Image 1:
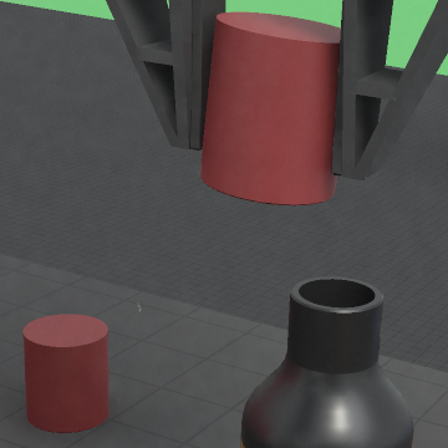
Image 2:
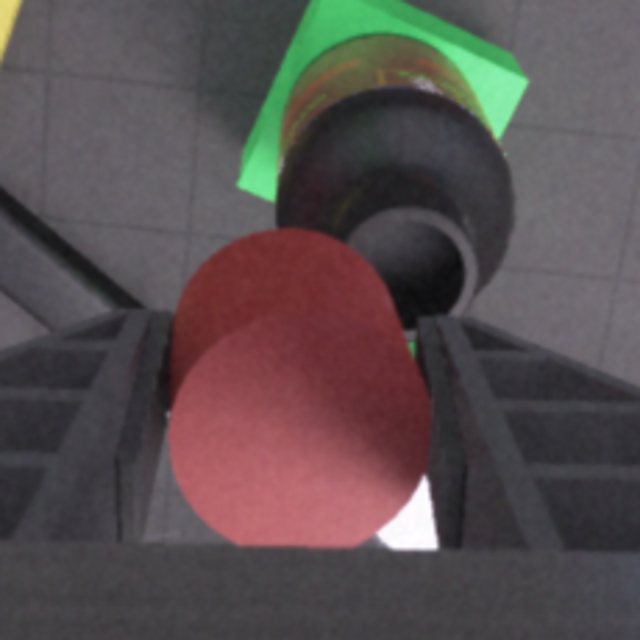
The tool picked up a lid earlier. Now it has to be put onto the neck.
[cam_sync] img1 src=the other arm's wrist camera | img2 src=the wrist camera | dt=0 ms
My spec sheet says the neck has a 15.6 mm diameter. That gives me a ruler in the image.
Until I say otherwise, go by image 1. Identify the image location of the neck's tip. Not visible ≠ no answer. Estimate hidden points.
[337, 292]
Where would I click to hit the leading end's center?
[267, 184]
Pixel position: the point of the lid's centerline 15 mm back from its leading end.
[279, 93]
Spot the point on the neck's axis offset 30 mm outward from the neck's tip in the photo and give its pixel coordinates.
[349, 115]
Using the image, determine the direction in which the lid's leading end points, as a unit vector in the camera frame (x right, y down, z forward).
[-0.16, 0.92, 0.37]
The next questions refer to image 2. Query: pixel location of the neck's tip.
[407, 276]
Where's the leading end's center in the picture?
[284, 336]
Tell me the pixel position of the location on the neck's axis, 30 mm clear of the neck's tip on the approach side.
[427, 385]
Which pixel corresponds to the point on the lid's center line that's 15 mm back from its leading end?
[294, 391]
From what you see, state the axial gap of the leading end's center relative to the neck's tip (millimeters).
17
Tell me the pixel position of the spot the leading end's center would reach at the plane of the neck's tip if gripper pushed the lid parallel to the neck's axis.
[287, 280]
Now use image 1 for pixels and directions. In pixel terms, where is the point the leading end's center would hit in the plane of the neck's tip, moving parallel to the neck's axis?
[263, 279]
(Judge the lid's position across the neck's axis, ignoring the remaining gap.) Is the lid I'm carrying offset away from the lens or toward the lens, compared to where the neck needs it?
It's offset away from the lens.
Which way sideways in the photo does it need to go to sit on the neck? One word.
right
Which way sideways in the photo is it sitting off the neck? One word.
left
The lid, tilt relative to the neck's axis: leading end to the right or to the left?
left
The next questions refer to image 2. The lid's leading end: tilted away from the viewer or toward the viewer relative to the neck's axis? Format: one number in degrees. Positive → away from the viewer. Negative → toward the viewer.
+2
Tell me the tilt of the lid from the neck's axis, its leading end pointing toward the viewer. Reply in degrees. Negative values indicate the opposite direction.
-2
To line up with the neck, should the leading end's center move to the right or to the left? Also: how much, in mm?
13 mm right
